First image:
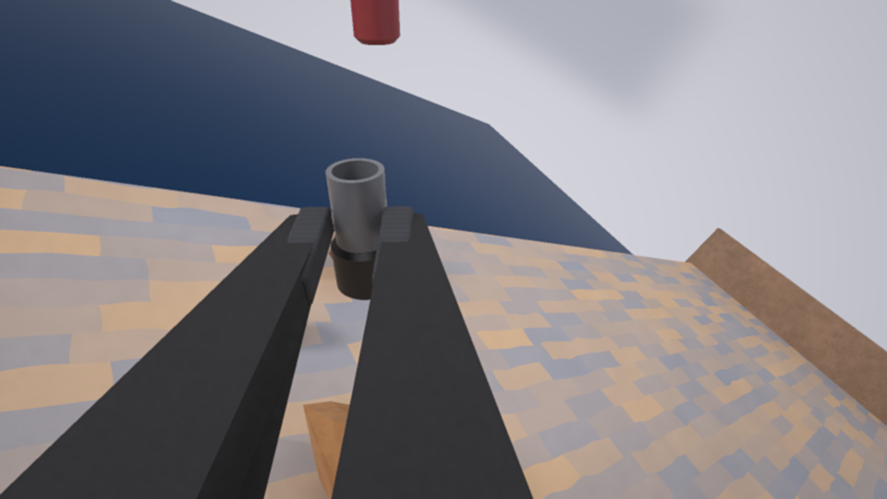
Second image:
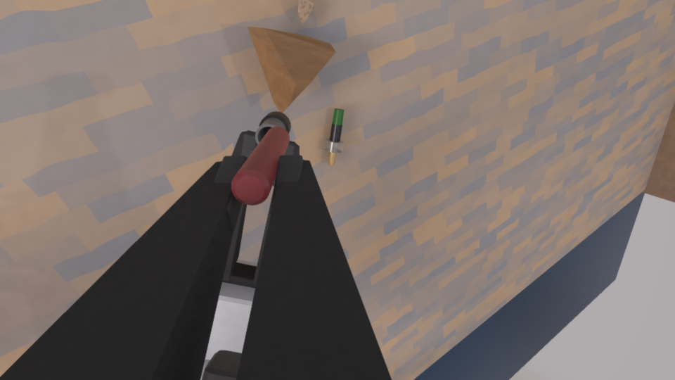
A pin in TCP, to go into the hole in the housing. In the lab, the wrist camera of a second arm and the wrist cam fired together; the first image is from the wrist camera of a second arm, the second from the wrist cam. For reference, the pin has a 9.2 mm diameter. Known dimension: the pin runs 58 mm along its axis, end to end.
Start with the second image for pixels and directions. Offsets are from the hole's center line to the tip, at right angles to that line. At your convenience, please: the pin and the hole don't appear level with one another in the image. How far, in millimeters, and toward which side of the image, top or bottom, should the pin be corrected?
Toward the bottom, 5 mm
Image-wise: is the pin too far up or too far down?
Too far up
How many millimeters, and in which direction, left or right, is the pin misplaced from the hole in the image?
8 mm, right
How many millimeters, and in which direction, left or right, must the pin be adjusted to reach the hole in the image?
8 mm, left
